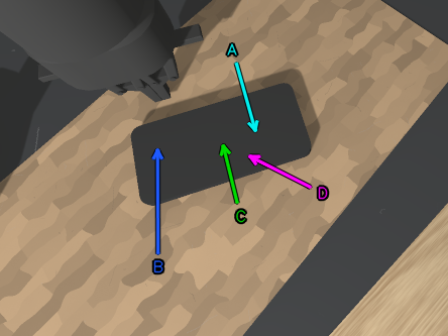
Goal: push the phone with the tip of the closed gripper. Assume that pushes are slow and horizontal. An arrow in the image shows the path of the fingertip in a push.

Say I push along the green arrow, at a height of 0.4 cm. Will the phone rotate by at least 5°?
No
